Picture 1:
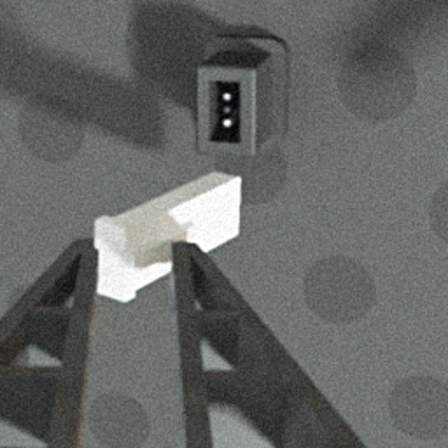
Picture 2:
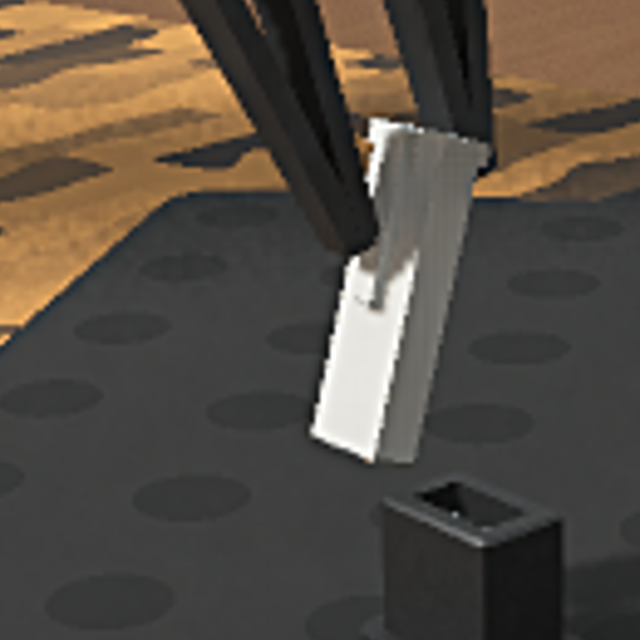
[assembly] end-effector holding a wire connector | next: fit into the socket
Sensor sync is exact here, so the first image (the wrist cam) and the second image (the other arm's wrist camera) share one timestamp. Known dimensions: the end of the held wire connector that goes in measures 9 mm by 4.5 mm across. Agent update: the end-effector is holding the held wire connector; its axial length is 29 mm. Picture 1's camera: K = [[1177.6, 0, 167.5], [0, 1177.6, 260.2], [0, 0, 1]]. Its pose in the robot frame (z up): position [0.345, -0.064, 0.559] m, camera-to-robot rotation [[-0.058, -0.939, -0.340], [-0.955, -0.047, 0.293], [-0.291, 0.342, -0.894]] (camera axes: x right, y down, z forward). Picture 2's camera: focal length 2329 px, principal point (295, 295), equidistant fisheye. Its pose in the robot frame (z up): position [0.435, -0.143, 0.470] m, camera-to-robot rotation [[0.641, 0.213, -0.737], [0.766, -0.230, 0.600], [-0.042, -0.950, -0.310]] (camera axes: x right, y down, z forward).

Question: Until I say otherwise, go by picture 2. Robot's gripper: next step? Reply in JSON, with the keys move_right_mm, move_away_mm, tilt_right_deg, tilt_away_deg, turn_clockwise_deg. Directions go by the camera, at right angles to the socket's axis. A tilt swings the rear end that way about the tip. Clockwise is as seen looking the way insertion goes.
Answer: {"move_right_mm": 9.2, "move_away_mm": -10.2, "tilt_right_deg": -14, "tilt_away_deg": -13, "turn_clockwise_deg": -3}
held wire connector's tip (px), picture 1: (226, 202)
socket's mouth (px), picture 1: (224, 112)
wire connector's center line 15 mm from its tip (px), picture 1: (169, 231)
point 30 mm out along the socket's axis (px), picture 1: (165, 166)
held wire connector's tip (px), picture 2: (361, 451)
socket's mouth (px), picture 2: (470, 504)
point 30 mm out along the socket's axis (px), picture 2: (464, 156)
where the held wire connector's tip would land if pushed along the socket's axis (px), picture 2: (361, 461)
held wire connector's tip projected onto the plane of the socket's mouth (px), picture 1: (228, 200)
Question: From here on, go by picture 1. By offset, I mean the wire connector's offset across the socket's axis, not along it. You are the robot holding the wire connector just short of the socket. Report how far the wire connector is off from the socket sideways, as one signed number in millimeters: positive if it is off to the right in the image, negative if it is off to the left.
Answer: +0.8 mm
